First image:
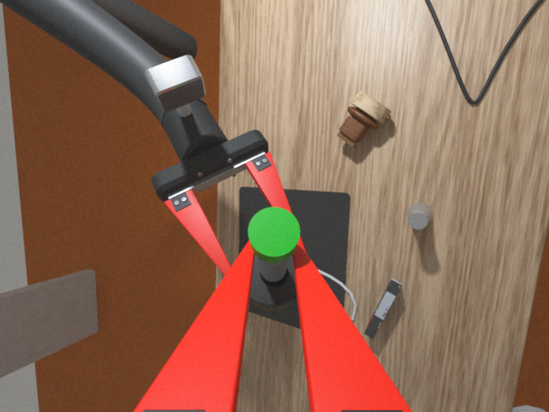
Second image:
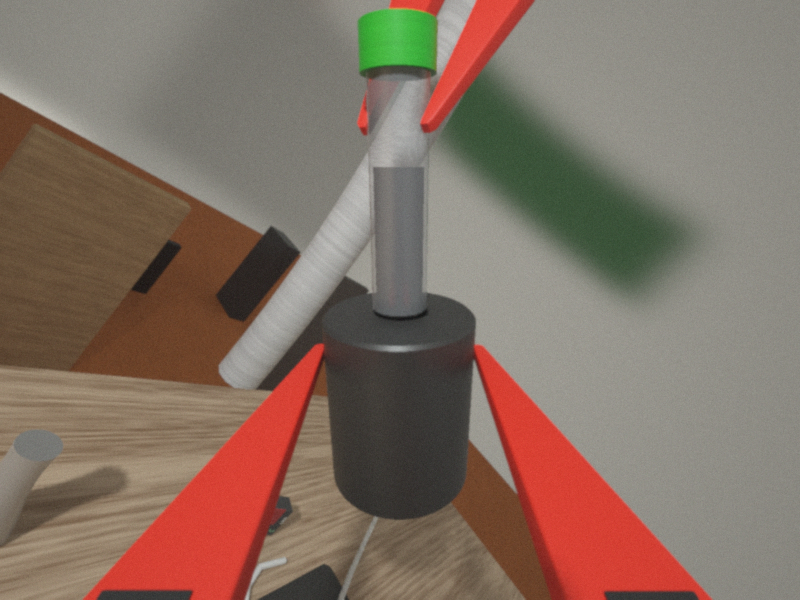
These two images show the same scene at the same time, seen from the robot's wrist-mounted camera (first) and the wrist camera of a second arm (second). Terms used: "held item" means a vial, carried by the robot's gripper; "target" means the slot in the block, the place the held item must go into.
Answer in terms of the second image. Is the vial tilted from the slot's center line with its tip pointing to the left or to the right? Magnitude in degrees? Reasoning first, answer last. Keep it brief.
Tip at (399, 308)
50 mm back along its center line: (398, 183)
If it were straight, that would be at (398, 183)
The difference has a component of 0.1 px to the right
At about 2.67 px/mm, that's 0.1 / 2.67 = 0.0 mm
Its tail end leans asin(0.0 / 50) = 0° that way
Answer: 0 degrees

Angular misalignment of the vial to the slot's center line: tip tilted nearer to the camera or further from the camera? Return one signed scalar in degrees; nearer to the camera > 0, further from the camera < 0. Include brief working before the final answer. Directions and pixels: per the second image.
If it were straight, the vial would be seen about 69° from end-on
It's seen about 70° from end-on
Its tail end leans 70 - 69 = 1° further from the camera, so its tip points nearer to the camera
Answer: 1

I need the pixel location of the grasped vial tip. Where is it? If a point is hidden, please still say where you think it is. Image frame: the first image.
(273, 268)

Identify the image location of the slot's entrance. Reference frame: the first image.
(274, 272)

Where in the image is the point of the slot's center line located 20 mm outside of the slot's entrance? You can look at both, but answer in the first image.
(274, 267)

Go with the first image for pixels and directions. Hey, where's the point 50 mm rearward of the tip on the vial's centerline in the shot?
(273, 254)

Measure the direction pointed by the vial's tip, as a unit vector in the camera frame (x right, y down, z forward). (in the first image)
[-0.01, 0.40, 0.91]

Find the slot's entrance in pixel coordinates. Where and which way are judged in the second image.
(401, 309)

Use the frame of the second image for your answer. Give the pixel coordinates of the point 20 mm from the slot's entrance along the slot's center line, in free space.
(401, 263)

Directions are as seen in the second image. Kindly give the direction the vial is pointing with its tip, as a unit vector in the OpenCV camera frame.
[0.01, 0.95, 0.33]

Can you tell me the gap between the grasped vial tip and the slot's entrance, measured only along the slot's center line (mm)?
1.6 mm

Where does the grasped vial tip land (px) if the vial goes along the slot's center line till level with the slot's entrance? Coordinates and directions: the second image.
(399, 312)

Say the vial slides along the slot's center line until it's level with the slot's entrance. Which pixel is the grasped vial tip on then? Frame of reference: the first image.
(273, 269)
